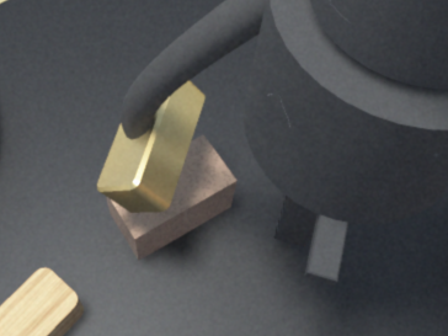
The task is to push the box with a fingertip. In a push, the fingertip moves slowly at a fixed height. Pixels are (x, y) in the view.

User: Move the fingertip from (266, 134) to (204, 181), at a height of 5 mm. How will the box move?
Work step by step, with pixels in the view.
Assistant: In the view, it goes mostly left.
The center of mass is at (170, 198). Projected to the push's height, it's at (170, 207).
The push's line passes through the center of mass.
Pushing left, through the center of mass, slides it with almost no turn.
Answer: It slides along with almost no turn.
